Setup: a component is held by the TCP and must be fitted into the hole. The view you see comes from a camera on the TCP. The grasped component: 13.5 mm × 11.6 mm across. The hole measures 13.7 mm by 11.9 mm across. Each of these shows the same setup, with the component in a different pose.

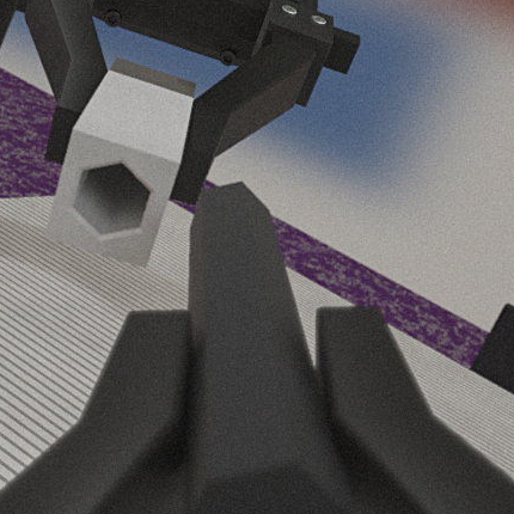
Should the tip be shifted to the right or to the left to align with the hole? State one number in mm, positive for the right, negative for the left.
-19.8
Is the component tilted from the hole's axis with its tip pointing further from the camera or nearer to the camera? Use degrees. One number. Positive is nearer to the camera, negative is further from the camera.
-6
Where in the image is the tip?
(229, 218)
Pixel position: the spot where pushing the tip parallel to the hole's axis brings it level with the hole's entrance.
(229, 212)
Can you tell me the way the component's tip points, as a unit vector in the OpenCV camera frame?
[-0.04, -0.33, 0.94]

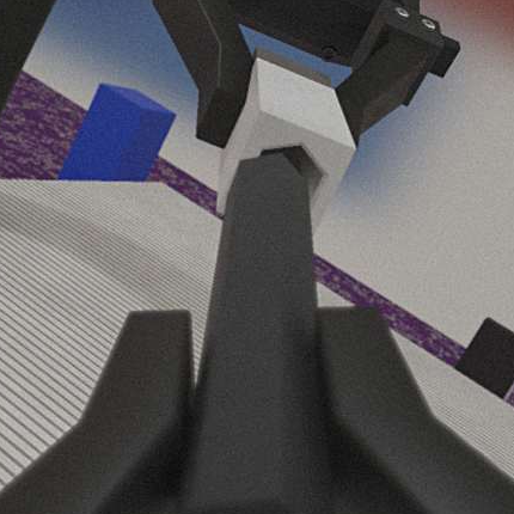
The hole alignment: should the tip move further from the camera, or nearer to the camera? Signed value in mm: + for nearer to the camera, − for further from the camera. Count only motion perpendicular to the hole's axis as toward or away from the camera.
-3.2
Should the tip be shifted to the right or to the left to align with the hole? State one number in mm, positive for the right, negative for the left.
+3.2
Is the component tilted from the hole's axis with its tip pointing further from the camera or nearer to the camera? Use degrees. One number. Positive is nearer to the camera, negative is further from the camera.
-1
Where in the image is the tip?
(267, 189)
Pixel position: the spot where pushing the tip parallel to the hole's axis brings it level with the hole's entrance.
(265, 165)
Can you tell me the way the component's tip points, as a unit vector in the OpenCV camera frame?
[0.05, -0.41, 0.91]

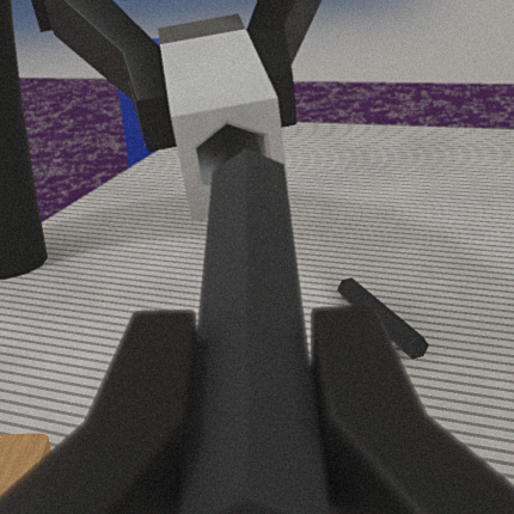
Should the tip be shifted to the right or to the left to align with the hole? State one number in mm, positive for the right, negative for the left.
-1.6
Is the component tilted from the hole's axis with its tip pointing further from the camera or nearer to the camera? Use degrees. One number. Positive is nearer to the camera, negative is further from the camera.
-7
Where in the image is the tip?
(250, 187)
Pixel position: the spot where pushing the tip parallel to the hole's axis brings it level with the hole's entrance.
(242, 160)
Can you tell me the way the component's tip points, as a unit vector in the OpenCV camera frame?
[0.01, -0.42, 0.91]

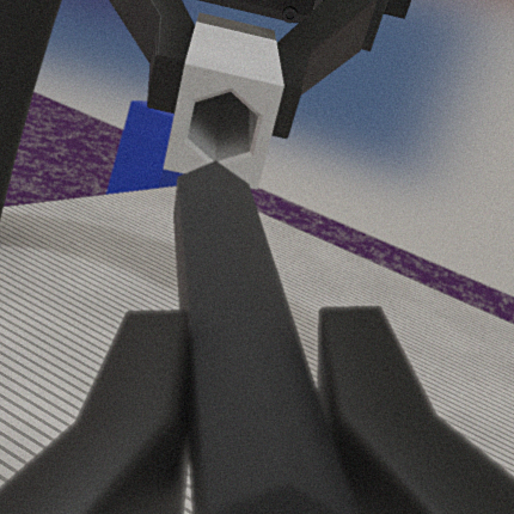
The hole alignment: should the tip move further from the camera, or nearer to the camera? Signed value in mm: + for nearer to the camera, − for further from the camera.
+5.7
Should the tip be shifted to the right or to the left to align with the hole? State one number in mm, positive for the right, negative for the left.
+1.0
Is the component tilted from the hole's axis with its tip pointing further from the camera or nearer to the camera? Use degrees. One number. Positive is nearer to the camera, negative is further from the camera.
-3
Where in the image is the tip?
(210, 199)
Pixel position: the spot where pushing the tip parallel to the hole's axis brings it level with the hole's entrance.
(214, 157)
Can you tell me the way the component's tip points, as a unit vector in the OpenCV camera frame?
[-0.09, -0.38, 0.92]

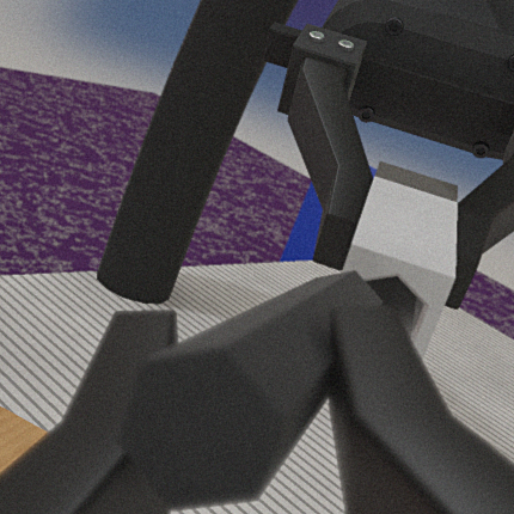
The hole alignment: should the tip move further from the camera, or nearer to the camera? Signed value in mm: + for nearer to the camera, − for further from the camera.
-1.9
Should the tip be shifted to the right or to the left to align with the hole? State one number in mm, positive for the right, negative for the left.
+6.9
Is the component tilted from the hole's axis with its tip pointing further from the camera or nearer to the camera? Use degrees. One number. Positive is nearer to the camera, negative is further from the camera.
-17
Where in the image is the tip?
(342, 308)
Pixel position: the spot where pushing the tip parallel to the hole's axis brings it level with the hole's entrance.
(347, 292)
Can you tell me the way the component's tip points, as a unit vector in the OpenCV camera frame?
[0.25, -0.05, 0.97]

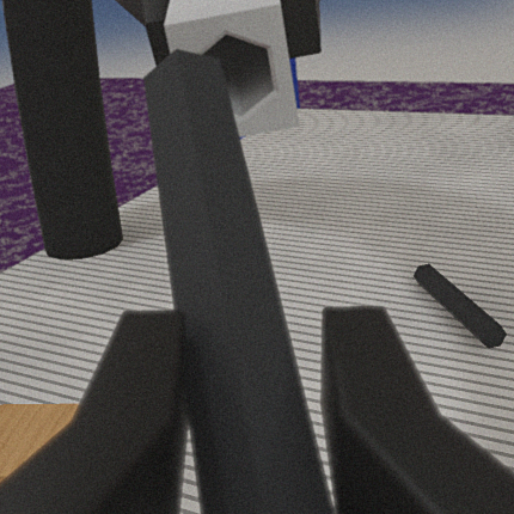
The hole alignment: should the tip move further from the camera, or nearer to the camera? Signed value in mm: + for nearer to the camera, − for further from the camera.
-0.6
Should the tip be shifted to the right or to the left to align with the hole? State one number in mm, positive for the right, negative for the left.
+7.2
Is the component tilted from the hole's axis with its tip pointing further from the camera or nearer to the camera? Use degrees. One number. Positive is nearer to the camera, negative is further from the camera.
+14
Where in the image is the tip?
(186, 86)
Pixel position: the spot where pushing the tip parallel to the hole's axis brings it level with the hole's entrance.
(188, 71)
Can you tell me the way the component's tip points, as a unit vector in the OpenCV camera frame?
[-0.15, -0.69, 0.71]

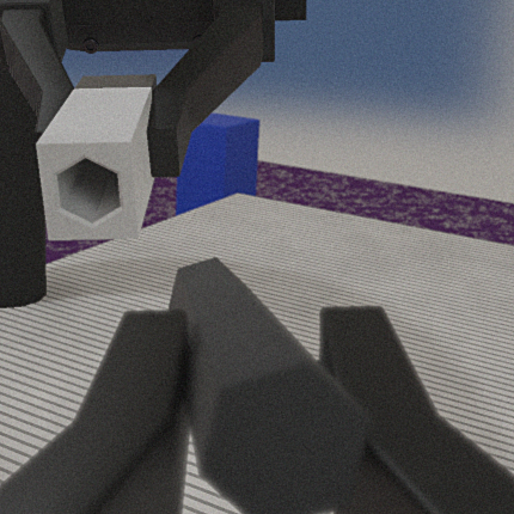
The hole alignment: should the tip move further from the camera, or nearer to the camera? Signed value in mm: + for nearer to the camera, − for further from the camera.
+0.2
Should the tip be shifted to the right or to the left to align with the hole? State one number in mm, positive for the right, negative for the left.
-25.1
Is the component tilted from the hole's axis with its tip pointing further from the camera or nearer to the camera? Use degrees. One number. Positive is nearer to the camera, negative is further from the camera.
-21
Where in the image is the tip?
(206, 295)
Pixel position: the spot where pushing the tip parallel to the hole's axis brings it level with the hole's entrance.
(212, 225)
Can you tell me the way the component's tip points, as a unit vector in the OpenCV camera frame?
[-0.10, -0.09, 0.99]

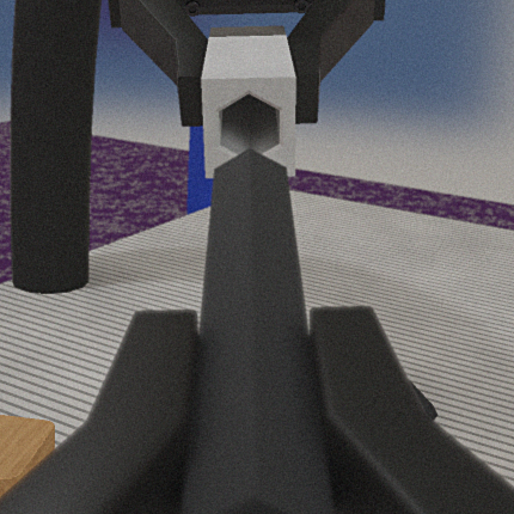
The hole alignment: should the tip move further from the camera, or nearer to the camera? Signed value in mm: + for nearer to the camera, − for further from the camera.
0.0
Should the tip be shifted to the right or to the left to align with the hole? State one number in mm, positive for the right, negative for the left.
0.0
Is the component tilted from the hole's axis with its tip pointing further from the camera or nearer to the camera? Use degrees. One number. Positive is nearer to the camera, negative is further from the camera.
0
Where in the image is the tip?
(250, 187)
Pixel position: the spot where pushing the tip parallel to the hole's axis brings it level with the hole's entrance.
(249, 128)
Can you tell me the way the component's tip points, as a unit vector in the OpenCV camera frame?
[0.01, -0.42, 0.91]
